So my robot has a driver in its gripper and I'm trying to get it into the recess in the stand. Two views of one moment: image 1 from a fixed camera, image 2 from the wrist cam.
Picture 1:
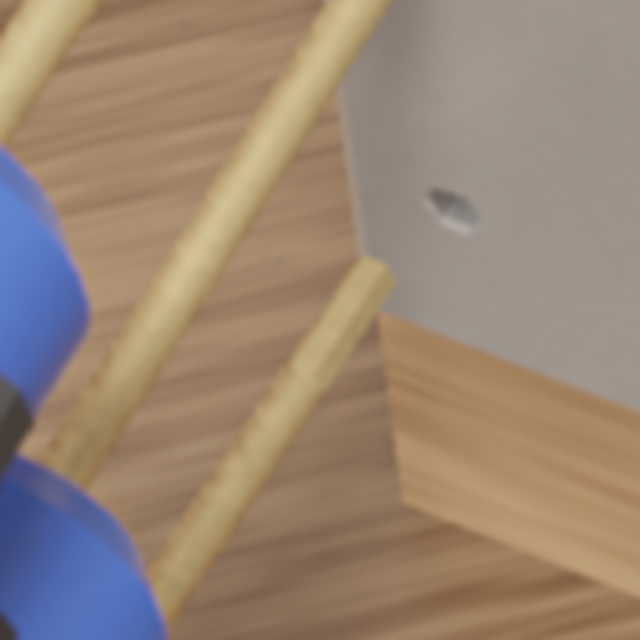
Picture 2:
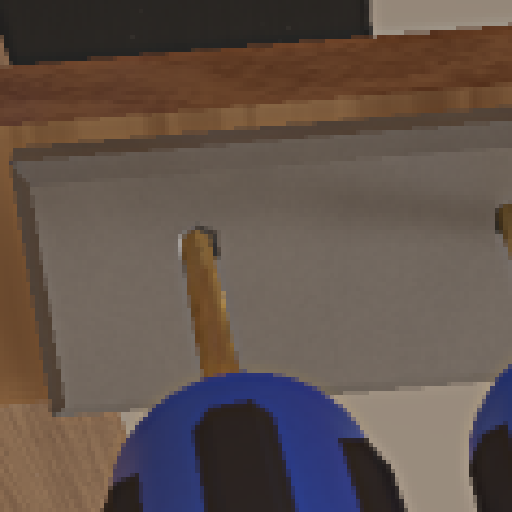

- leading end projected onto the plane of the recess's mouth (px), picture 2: (196, 222)
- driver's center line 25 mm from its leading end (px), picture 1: (184, 559)
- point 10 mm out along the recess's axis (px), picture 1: (382, 329)

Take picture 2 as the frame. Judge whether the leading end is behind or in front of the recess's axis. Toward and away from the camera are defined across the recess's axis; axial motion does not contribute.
in front

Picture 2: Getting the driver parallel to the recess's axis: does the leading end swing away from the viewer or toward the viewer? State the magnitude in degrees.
toward, 1 degree
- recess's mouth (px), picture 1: (453, 211)
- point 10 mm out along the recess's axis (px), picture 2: (198, 285)
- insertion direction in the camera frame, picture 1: [0.43, -0.81, 0.40]

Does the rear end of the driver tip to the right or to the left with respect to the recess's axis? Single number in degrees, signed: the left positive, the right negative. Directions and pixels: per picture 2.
-4

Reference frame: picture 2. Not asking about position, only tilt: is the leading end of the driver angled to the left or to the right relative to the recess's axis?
left
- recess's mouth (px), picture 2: (199, 246)

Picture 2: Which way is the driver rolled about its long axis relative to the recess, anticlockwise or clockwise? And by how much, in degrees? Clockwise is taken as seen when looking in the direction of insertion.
Hard to tell from this view: somewhere between 16 degrees clockwise and 17 degrees anticlockwise. A closer look or another angle would help.
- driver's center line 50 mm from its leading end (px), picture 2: (242, 484)
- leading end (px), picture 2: (195, 245)
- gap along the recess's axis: 6 mm
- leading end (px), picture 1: (376, 271)
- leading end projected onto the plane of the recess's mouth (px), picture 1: (419, 199)
